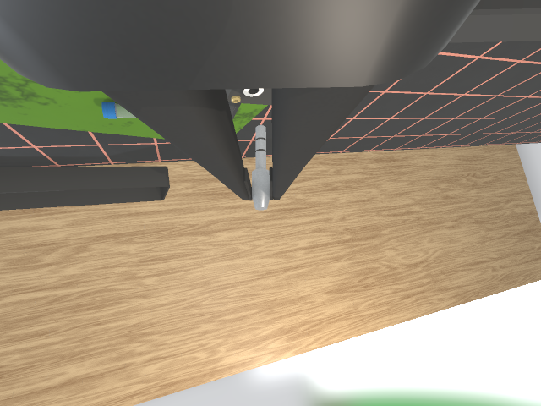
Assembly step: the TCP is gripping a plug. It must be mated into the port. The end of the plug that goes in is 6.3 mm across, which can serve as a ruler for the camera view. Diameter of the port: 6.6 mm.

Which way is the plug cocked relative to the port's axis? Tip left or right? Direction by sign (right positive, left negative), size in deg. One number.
+8

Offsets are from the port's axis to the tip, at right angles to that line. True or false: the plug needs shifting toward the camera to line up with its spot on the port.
True

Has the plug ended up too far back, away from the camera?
Yes

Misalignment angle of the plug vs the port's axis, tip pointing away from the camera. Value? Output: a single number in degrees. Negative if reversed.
+6

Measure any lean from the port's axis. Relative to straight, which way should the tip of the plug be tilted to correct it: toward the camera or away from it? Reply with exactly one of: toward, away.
toward

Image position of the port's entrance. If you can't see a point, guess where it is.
(253, 90)

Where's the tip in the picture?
(260, 126)

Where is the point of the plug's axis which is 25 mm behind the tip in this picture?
(261, 164)

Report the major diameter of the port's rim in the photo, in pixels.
11

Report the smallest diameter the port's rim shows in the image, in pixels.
6

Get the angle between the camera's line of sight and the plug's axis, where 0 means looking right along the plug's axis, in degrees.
60

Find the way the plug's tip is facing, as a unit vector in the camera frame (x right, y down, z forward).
[-0.01, -0.97, 0.26]

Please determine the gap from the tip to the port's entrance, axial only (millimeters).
17.1

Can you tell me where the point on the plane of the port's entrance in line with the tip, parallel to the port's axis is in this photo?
(256, 101)
